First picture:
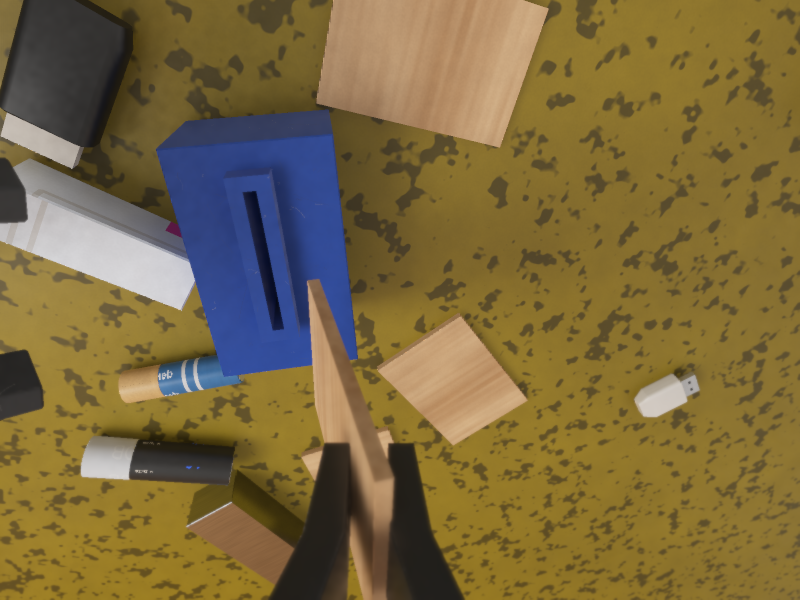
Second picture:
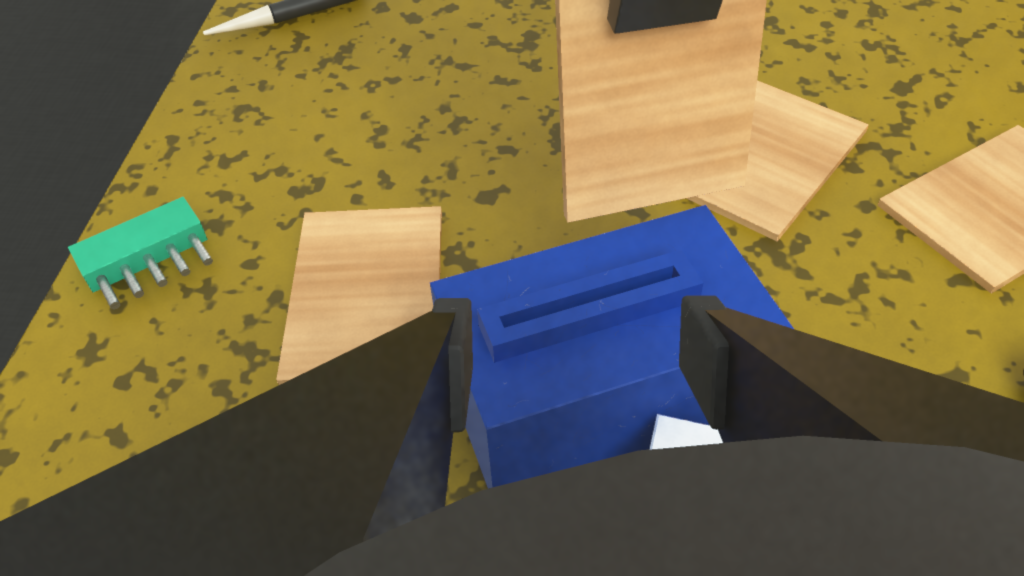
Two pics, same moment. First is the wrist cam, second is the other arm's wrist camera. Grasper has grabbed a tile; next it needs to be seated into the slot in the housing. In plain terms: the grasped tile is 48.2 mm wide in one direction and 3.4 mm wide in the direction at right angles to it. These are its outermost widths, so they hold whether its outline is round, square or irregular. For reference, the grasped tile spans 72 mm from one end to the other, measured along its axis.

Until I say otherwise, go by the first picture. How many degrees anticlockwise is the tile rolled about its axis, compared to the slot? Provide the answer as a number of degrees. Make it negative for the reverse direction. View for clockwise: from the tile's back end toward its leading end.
-5
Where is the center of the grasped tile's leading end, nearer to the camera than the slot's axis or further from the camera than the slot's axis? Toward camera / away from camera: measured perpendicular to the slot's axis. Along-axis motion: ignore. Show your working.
The first picture: leading end at [316, 346], slot at [265, 266]
The second picture: leading end at [655, 200], slot at [591, 295]
Let g be the gap along the axis, d the offset away from the first picture's camera, and s the offset to the right in the first picture
s ≈ 17.4 mm
In the first picture it looks 22.0 mm out along the axis: 0.47 g + 0.88 d - 0.11 s = 22.0
In the second picture it looks 25.4 mm out along the axis: 0.64 g + 0.17 d + 0.75 s = 25.4
Solving: g = 14.1 mm, d = 19.7 mm
Answer: Further
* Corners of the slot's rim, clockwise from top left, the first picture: [242, 192], [256, 190], [284, 329], [272, 330]
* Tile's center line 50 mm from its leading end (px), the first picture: [354, 473]
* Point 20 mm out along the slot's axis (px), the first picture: [259, 299]
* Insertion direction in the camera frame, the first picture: [-0.15, -0.50, 0.85]
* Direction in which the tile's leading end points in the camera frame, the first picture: [-0.30, -0.49, 0.82]
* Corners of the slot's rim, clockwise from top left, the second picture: [499, 316], [673, 265], [680, 275], [504, 327]
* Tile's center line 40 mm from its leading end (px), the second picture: [660, 58]
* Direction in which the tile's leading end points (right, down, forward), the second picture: [0.07, 0.76, 0.65]
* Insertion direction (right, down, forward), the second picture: [0.03, 0.65, 0.76]
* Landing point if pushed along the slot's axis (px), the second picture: [650, 238]
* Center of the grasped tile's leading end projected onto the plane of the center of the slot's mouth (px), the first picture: [316, 321]
